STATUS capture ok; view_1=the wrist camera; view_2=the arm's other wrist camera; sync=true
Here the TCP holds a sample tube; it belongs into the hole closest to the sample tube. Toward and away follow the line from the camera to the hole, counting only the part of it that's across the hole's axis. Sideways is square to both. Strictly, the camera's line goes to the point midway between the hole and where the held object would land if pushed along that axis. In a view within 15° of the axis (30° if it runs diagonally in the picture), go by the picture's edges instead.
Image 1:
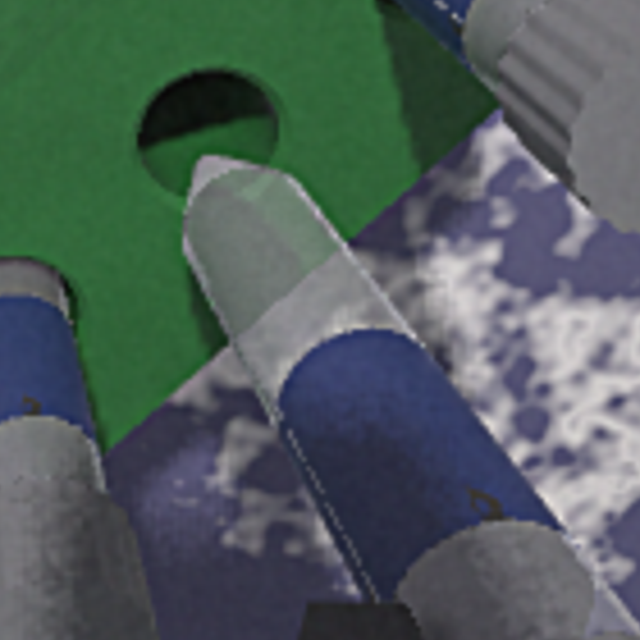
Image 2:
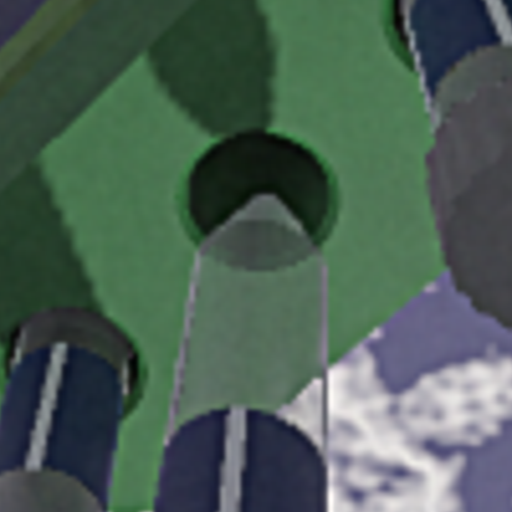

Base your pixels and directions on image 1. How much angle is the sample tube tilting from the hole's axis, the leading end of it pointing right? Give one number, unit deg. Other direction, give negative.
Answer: -3.6
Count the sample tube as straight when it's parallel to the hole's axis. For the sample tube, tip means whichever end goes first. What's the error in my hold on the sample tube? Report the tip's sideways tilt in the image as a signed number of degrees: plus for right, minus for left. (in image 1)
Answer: -3.6°
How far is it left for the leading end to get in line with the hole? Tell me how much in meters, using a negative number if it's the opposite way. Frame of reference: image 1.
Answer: -0.0018
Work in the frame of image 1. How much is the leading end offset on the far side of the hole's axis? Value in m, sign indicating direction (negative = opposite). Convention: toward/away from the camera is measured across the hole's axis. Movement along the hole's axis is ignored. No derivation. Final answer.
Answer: 0.0010
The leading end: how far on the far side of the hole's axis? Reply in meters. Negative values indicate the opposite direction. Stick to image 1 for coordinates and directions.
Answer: 0.0010
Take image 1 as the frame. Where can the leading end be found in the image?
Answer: x=209, y=168
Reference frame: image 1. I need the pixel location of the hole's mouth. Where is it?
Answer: x=211, y=141
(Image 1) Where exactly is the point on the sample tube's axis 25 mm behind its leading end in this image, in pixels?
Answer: x=278, y=276
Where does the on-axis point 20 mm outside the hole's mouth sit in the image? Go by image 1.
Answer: x=253, y=223
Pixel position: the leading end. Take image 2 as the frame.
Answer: x=266, y=207
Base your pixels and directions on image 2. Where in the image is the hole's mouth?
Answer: x=257, y=200
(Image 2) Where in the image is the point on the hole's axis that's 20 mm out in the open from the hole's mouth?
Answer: x=257, y=290
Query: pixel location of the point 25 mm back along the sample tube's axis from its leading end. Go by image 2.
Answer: x=255, y=333
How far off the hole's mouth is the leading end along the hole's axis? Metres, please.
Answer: 0.0043 m
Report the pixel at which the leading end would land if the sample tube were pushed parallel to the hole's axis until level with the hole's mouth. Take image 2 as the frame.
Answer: x=266, y=189
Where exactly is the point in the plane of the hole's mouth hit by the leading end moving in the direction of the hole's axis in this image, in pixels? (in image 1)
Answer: x=201, y=152
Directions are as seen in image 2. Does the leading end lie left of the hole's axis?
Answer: No
